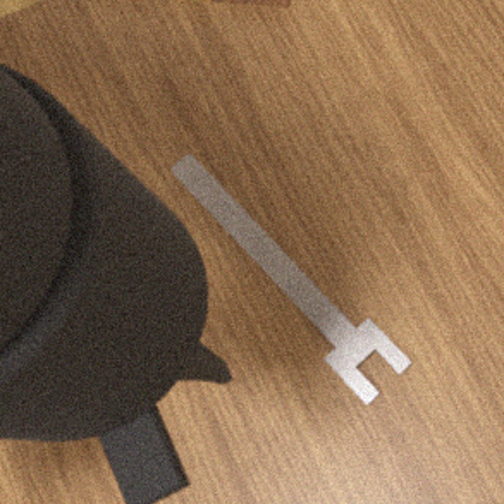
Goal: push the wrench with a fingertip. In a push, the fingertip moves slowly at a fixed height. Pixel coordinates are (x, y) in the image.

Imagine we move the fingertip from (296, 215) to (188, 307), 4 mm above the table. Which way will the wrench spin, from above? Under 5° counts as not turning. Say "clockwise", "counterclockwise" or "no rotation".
counterclockwise
